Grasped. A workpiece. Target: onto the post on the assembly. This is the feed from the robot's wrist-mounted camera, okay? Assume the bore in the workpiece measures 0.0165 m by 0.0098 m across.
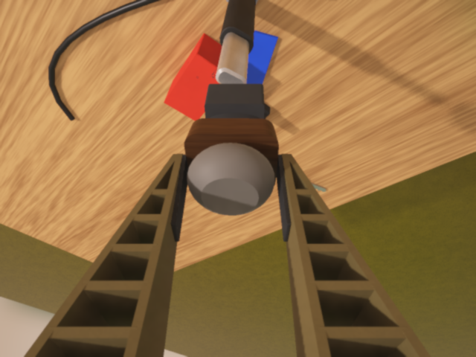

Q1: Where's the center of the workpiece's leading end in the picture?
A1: [236, 101]

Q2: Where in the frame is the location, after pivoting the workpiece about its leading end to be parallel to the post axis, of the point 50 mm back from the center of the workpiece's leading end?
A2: [228, 171]

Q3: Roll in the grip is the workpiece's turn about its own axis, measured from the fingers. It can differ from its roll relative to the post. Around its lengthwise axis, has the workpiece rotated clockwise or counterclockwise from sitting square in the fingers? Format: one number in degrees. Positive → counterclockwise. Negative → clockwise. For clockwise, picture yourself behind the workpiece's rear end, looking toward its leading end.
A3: +1

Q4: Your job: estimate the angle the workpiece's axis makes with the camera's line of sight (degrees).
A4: 31 deg

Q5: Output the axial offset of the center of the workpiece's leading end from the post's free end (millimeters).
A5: 16.4 mm

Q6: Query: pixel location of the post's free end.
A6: [230, 81]

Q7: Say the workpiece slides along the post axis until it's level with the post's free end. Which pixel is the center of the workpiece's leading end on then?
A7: [237, 84]

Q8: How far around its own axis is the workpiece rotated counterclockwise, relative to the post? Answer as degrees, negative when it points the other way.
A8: +29

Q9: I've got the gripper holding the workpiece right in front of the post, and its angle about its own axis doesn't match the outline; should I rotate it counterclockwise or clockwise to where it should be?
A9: Rotate it 29° clockwise.

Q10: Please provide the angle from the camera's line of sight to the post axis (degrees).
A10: 28 deg

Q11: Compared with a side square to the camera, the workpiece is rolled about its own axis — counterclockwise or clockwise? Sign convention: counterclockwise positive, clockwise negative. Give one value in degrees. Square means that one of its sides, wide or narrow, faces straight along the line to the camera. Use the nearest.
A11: +4

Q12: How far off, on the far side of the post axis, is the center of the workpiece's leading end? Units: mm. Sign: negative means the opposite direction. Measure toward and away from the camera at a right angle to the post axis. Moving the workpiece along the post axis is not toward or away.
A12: +1.4

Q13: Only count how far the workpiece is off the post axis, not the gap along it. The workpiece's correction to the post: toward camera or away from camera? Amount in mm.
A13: Toward camera, 1.4 mm.

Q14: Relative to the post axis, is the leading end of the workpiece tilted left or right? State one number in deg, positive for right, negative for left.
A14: -1

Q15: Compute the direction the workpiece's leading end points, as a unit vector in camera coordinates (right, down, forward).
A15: [0.03, -0.69, 0.72]
